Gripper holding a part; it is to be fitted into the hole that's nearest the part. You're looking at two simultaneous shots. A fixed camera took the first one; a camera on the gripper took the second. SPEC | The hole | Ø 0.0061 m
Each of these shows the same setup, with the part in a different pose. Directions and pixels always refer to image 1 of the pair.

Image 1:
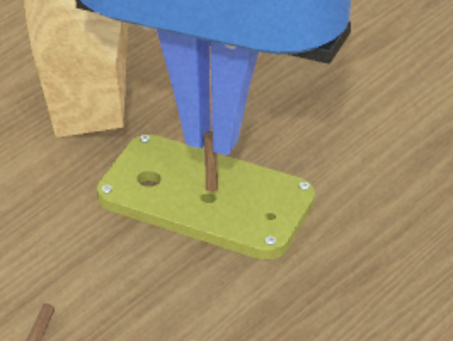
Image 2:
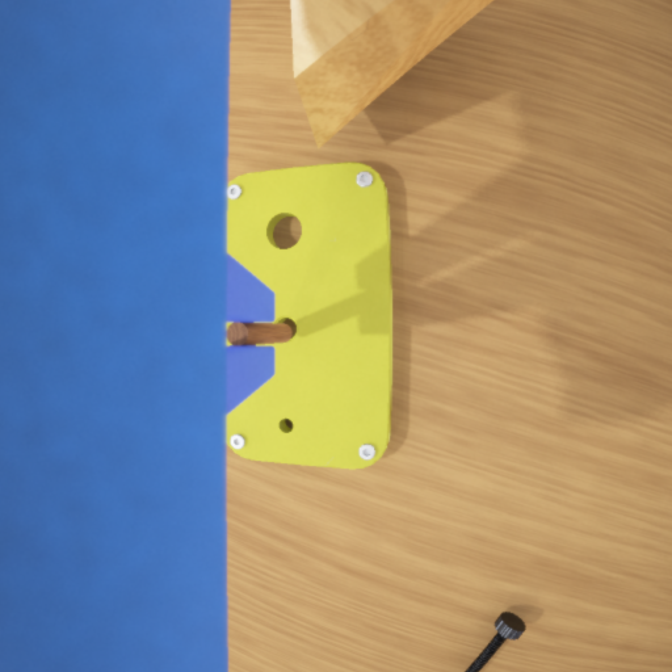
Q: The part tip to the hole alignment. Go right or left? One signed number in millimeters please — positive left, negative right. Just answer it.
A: 1.2

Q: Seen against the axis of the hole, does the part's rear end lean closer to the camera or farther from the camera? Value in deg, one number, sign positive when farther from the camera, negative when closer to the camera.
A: -0.7

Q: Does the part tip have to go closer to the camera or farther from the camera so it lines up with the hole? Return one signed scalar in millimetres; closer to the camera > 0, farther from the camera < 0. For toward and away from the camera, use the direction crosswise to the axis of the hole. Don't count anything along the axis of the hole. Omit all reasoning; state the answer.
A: 0.4

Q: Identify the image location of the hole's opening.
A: (208, 197)

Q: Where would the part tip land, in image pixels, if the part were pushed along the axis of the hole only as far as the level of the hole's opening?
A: (211, 196)

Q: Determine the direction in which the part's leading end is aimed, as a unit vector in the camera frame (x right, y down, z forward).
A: [0.13, 0.83, 0.55]

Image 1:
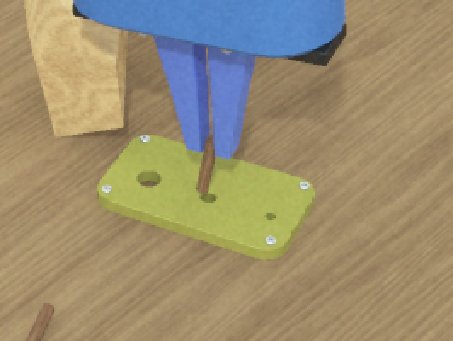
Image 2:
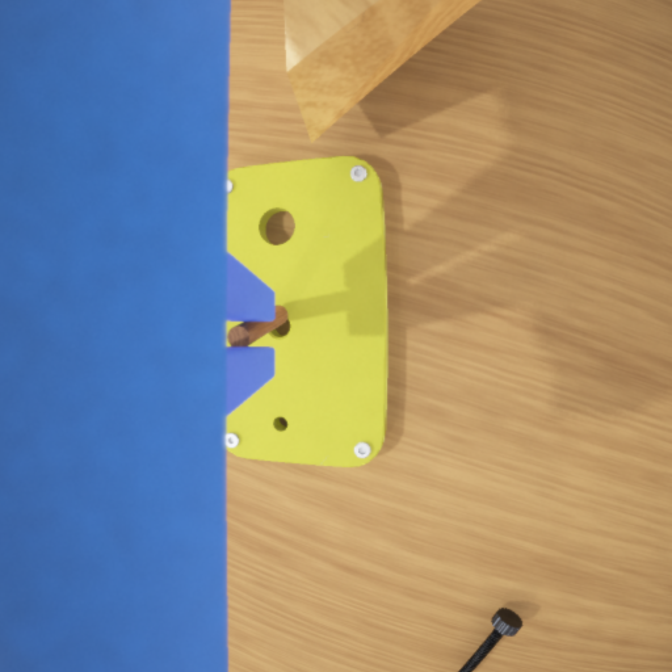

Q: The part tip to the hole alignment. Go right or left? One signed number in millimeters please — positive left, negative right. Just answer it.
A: -2.6

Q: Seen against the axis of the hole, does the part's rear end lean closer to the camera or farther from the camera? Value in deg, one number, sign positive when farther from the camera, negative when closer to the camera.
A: -3.0

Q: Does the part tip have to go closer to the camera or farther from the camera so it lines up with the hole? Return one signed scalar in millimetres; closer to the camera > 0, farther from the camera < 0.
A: 1.9

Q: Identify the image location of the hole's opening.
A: (208, 197)

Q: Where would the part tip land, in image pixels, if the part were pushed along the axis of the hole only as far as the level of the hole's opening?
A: (202, 193)

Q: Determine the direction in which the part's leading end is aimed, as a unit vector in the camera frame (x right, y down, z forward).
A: [-0.04, 0.79, 0.61]

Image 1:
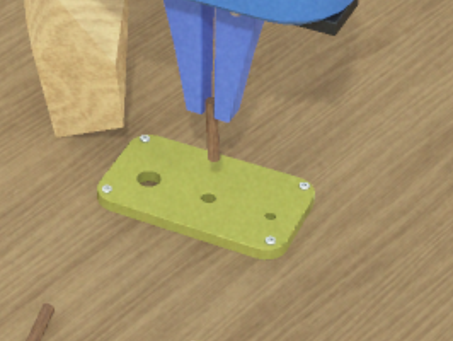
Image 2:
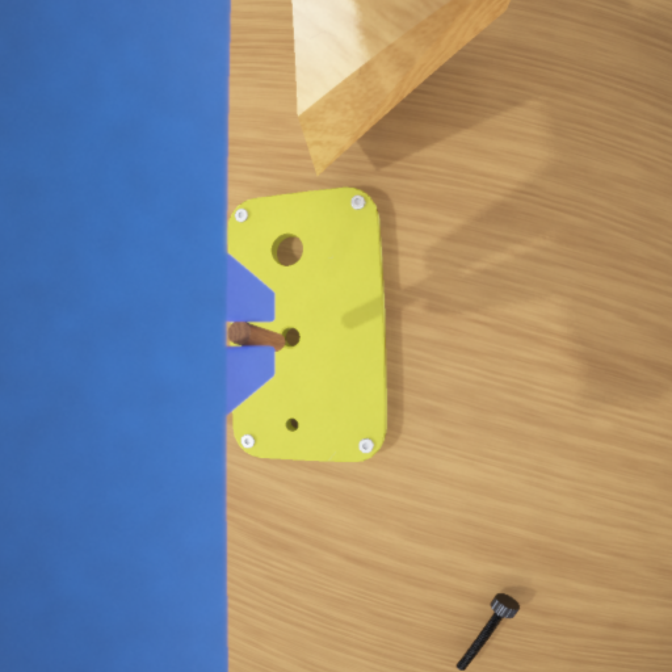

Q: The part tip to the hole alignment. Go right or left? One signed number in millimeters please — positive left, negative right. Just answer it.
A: 1.9

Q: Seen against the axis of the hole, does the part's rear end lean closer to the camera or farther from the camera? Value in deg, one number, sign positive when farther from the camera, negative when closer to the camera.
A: 4.5

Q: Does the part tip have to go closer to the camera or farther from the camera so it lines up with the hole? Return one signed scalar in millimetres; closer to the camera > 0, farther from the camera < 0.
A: 1.4

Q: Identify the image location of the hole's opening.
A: (208, 197)

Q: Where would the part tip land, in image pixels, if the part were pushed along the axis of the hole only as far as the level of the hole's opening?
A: (213, 195)

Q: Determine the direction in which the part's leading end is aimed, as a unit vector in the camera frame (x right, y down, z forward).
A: [0.13, 0.88, 0.47]

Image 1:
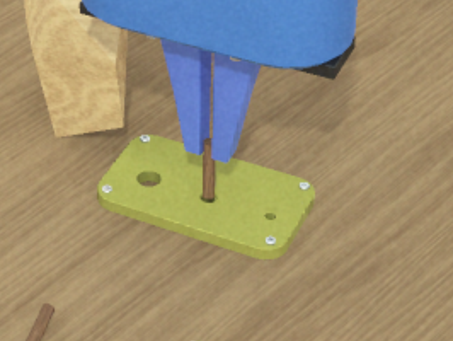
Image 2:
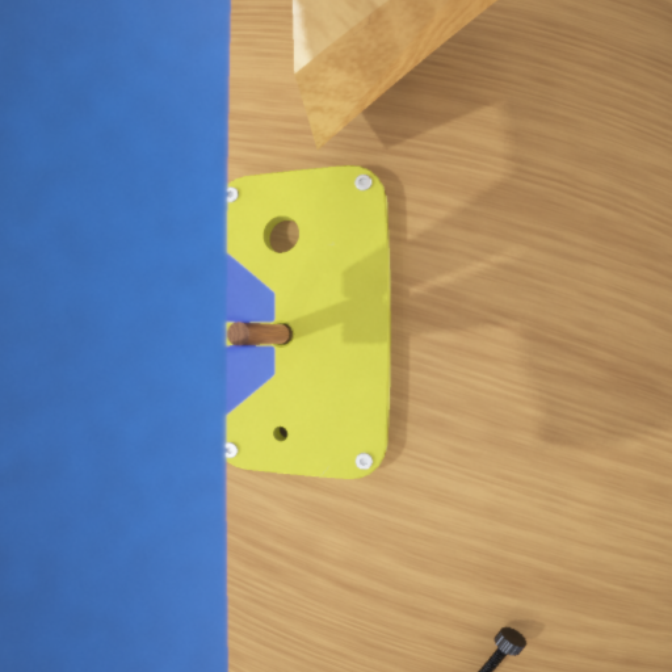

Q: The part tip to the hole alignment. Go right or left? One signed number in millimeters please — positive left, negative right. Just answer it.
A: 0.0

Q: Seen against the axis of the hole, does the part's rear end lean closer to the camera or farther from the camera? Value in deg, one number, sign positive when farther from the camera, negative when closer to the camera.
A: 0.0

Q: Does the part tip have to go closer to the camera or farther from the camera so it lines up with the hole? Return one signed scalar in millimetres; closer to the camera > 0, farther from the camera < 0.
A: 0.0

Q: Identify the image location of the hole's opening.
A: (208, 197)

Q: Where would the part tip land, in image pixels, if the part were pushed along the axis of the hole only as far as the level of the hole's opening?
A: (208, 197)

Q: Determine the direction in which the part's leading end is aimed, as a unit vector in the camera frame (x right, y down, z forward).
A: [0.08, 0.84, 0.54]

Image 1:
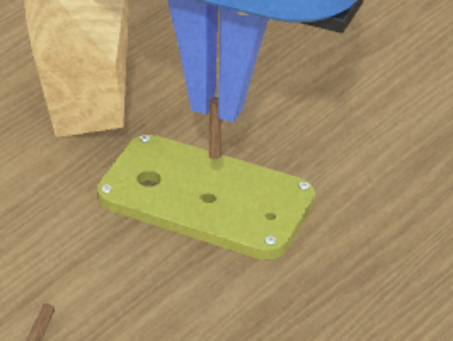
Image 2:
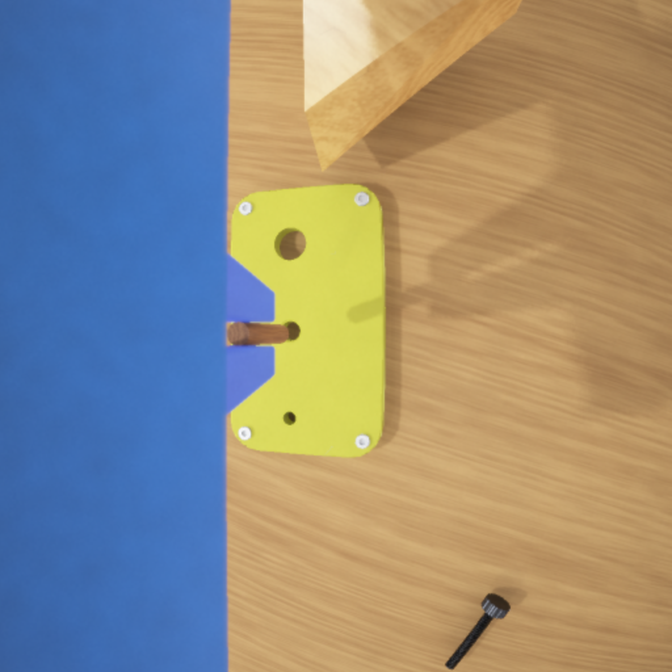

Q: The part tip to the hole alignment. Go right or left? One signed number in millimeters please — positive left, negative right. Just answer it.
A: 2.1

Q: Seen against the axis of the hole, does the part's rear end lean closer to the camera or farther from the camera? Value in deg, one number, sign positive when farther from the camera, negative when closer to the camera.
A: 0.0

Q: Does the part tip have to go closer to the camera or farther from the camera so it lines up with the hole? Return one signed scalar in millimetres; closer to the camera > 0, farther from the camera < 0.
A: 2.6

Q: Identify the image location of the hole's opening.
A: (208, 197)

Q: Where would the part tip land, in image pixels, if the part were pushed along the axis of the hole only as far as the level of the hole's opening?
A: (213, 193)

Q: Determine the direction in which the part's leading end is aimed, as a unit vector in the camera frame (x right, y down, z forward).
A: [0.08, 0.84, 0.54]
